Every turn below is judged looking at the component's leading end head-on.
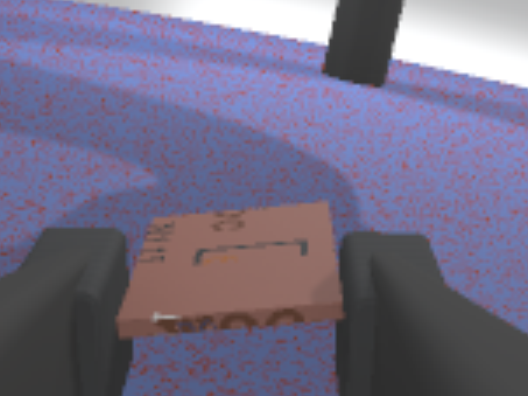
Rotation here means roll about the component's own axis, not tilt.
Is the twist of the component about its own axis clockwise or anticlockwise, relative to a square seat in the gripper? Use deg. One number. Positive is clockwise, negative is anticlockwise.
7
